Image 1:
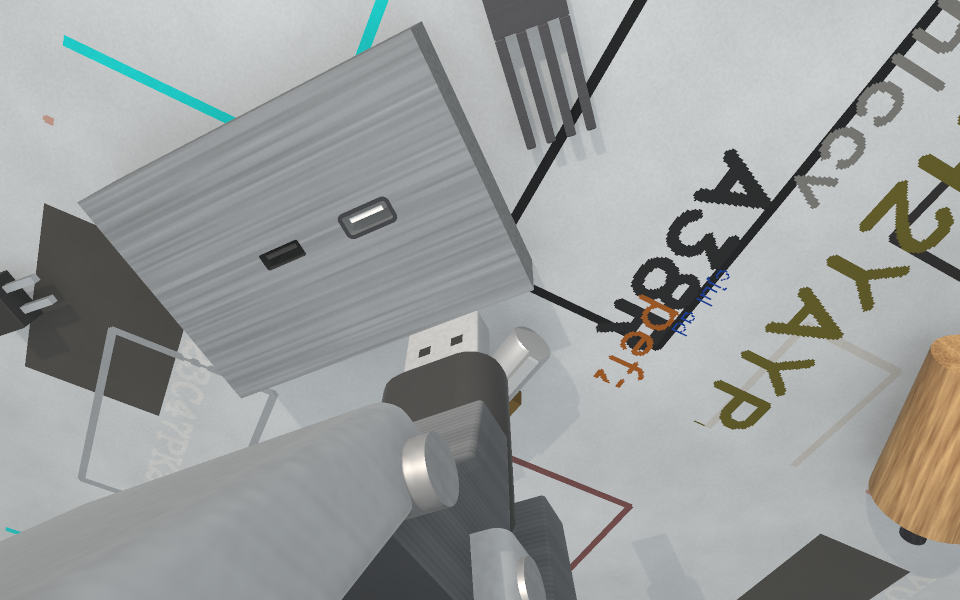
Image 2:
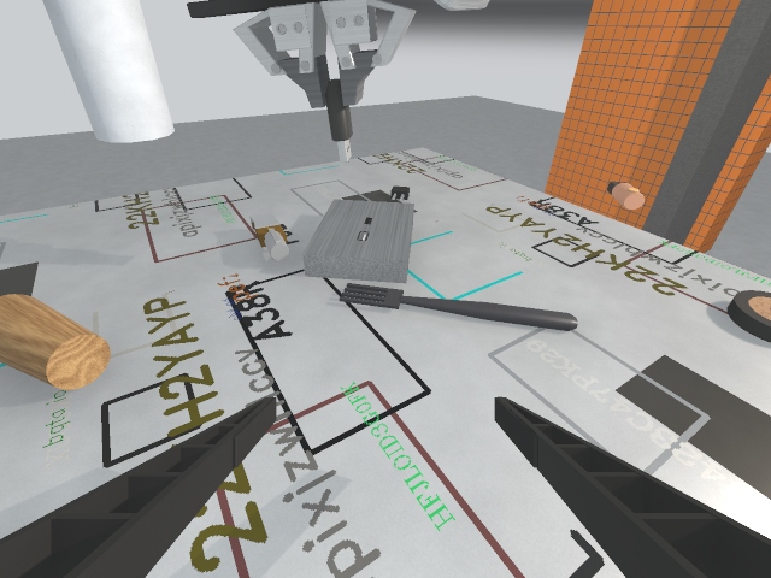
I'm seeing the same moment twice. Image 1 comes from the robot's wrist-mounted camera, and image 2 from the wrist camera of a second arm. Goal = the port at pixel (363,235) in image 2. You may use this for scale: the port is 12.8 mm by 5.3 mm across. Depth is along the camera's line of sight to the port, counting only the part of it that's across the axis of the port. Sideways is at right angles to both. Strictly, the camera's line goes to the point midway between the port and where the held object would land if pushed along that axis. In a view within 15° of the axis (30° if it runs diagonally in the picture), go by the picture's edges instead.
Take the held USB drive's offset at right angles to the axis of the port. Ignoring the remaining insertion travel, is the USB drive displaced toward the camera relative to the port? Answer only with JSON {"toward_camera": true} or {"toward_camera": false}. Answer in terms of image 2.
{"toward_camera": true}

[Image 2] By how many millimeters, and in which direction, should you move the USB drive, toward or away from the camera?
26.6 mm away from the camera

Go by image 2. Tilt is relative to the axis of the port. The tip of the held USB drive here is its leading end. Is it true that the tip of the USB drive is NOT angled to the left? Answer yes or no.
yes

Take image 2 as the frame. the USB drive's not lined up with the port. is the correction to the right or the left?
to the right

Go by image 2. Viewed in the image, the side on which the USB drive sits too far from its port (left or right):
Left
